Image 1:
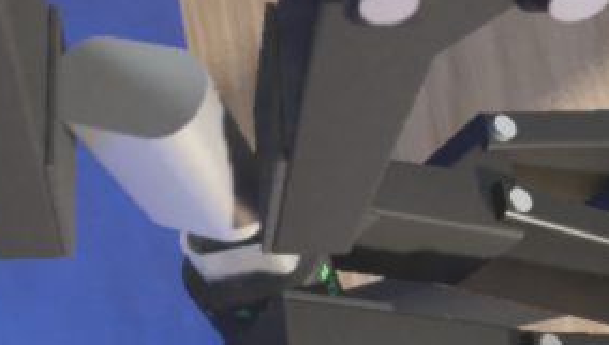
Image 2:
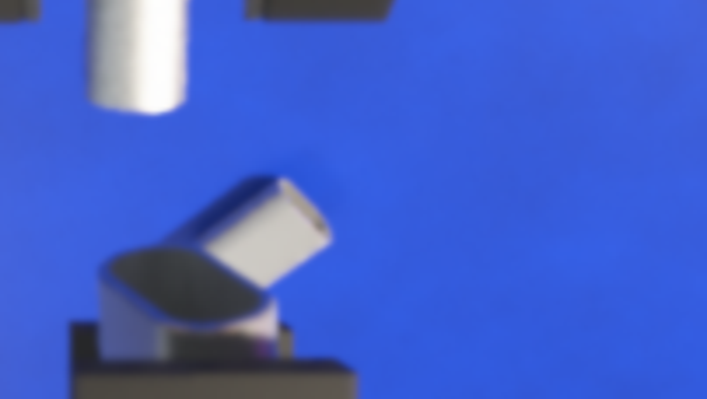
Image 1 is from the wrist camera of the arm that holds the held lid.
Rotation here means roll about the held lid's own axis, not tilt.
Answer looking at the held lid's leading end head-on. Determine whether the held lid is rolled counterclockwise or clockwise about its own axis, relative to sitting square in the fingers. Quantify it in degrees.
24° counterclockwise
